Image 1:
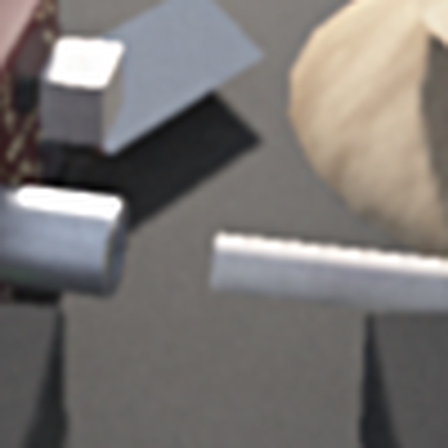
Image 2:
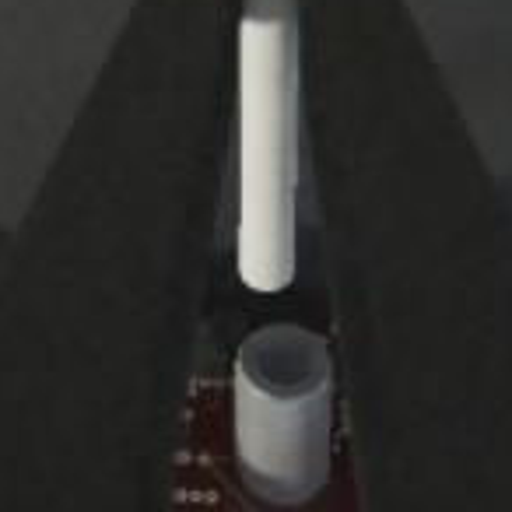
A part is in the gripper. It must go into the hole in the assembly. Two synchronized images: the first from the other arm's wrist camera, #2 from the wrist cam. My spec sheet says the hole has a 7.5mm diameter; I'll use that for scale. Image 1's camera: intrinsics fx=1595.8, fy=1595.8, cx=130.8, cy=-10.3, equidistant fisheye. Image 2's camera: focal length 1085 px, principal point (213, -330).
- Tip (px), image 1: (216, 263)
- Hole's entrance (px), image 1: (118, 249)
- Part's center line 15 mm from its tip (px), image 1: (339, 277)
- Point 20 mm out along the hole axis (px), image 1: (282, 270)
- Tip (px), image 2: (267, 269)
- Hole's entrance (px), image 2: (284, 359)
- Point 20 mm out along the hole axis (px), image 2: (286, 225)
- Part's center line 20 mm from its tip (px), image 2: (268, 131)
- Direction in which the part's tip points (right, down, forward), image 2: [0.00, 0.97, 0.23]
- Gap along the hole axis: 12 mm
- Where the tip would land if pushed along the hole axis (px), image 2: (266, 346)
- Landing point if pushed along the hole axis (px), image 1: (122, 251)
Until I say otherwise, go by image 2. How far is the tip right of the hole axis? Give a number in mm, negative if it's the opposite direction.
-2
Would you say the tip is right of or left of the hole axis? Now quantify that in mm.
Left, 2 mm
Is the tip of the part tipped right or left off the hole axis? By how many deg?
0°
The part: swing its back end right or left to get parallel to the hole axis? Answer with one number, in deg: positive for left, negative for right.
0
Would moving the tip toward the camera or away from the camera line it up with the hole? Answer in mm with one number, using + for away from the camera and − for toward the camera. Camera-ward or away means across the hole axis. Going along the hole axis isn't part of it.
-2
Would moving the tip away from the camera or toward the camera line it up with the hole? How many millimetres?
Toward, 2 mm
